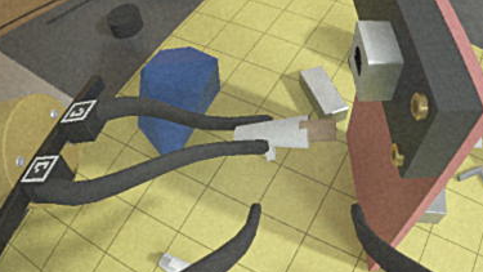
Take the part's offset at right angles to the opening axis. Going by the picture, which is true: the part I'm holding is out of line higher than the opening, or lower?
lower

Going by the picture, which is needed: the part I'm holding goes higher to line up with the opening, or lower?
higher

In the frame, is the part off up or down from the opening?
down

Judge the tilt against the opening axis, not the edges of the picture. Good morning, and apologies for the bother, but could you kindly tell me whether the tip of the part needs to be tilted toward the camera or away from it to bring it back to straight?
Away

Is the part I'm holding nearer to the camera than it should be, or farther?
It's farther than it should be.

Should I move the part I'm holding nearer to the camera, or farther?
I should move it nearer.

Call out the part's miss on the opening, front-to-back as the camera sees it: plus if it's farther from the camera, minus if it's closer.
+26.5 mm
